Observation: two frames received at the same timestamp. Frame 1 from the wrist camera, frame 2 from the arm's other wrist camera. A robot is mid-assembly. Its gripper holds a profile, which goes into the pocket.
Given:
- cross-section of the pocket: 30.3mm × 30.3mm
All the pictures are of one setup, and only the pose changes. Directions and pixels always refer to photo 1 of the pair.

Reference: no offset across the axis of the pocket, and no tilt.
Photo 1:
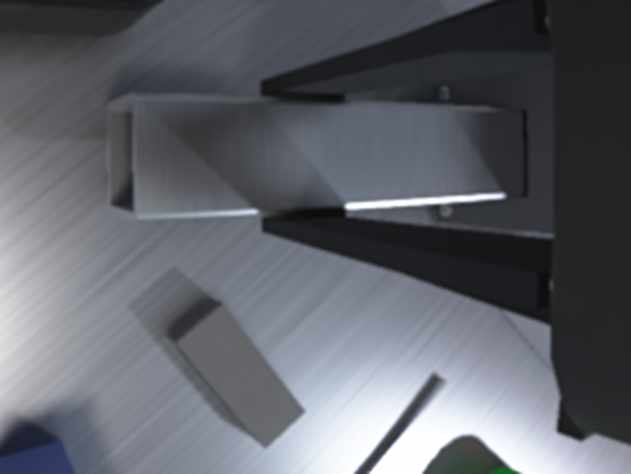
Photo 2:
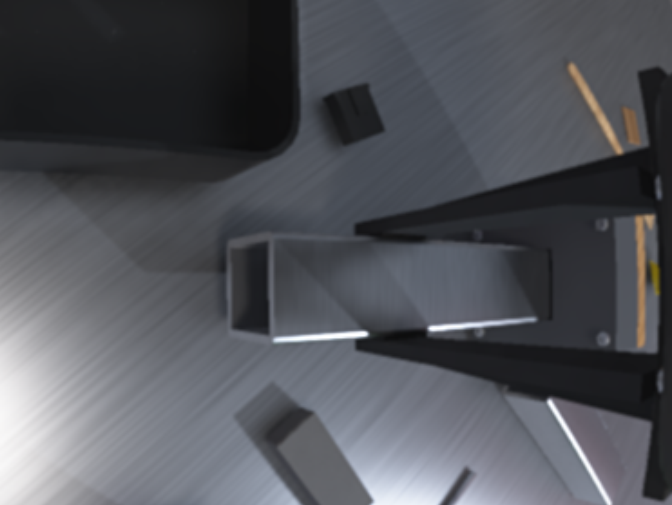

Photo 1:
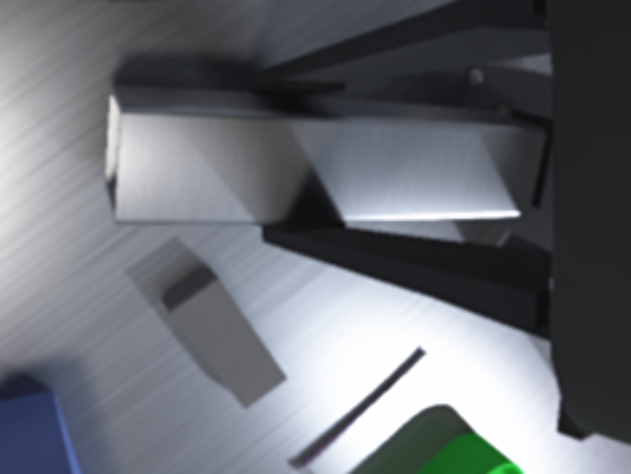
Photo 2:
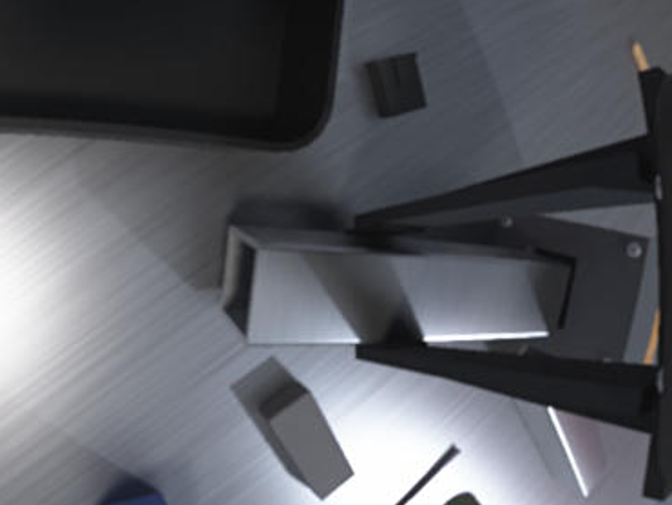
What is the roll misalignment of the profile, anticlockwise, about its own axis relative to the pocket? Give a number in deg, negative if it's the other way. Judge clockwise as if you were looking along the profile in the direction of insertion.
-2.3
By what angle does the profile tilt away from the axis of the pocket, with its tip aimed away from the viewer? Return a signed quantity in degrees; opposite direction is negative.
-4.5
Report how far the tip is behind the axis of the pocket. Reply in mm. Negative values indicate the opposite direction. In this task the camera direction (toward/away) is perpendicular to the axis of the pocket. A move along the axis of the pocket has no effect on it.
1
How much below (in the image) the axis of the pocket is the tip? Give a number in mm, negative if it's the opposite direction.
2
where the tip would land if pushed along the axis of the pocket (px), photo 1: (514, 161)

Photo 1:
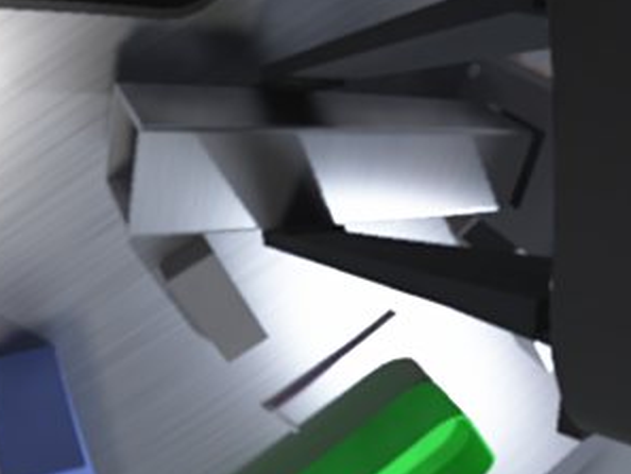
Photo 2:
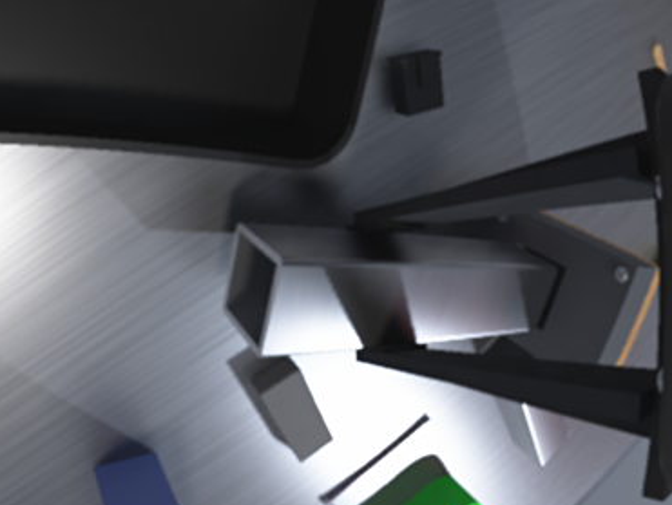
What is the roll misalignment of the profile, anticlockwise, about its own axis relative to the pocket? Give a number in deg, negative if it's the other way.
0.0
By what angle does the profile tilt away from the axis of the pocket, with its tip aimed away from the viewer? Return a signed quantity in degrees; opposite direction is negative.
0.1
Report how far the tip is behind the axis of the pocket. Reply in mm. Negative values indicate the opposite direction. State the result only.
0
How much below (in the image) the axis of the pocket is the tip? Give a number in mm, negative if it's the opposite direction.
0
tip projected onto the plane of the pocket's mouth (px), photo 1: (503, 154)

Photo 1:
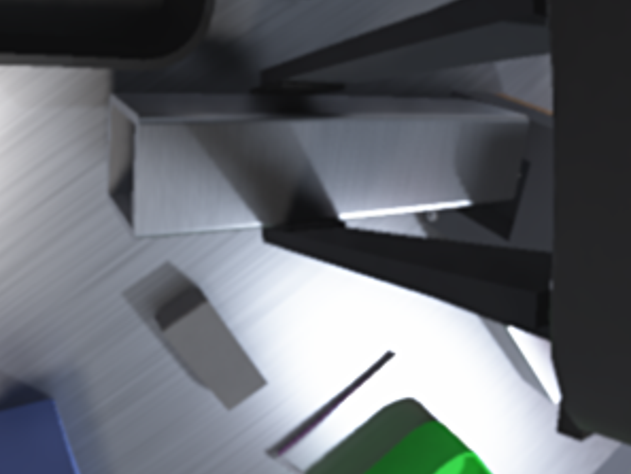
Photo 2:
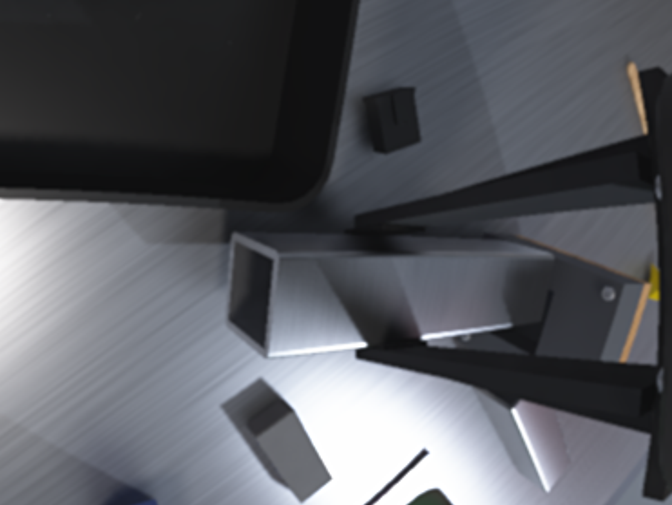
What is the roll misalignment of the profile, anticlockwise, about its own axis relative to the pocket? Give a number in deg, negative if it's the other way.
3.5
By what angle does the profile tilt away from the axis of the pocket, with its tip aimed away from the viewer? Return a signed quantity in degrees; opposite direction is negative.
-0.3
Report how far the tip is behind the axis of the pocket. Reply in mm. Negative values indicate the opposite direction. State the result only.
-5
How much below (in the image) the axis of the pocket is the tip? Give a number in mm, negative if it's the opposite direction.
-14
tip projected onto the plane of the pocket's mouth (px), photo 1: (499, 148)
